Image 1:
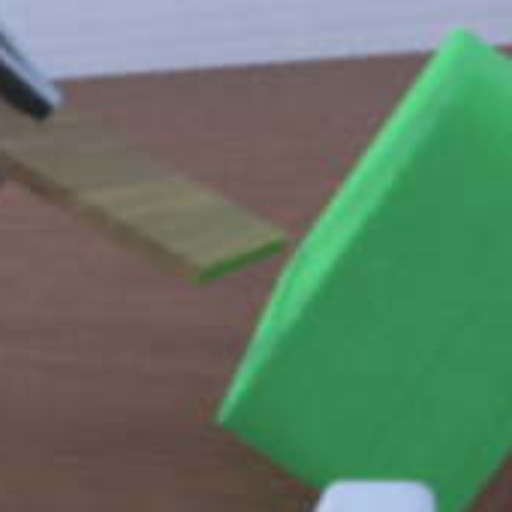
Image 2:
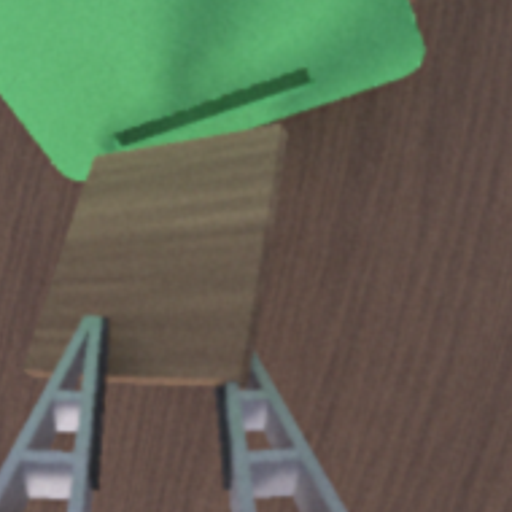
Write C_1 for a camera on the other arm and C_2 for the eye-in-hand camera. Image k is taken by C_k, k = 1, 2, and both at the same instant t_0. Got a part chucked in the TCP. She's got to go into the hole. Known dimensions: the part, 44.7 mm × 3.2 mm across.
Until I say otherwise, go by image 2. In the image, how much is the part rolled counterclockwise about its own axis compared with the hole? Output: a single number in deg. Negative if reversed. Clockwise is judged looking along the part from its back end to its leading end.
0
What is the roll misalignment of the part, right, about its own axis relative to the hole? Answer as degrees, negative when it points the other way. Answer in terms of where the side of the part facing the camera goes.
0
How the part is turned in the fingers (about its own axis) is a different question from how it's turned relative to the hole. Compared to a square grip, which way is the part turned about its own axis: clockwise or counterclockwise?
counterclockwise
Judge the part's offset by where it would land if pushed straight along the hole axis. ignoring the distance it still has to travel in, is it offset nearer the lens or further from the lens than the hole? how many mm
further from the lens, 3.7 mm
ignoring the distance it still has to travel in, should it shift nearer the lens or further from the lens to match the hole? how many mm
nearer the lens, 3.7 mm
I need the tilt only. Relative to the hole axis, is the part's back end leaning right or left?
left
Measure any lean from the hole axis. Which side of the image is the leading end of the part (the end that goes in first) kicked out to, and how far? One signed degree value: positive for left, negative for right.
-6°
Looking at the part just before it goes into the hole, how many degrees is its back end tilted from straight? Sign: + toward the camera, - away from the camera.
-13°
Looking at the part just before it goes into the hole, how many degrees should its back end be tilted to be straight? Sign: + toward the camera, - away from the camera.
+13°
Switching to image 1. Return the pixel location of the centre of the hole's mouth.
[285, 289]
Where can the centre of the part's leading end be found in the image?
[247, 259]
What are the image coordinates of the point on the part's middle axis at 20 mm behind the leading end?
[140, 198]
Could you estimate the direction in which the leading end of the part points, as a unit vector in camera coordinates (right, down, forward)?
[0.86, 0.48, -0.18]
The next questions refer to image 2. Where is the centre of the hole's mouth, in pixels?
[208, 111]
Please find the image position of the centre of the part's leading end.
[184, 145]
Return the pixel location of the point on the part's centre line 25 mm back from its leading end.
[157, 249]
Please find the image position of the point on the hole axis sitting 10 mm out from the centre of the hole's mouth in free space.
[205, 142]
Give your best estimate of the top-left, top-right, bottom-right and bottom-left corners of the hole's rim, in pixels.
[112, 137], [305, 69], [312, 84], [121, 149]
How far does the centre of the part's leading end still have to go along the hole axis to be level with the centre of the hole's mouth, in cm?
0.74 cm
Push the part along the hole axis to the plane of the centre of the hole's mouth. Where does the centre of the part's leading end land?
[187, 122]
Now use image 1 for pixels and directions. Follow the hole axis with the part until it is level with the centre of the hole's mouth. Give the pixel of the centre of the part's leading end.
[285, 285]
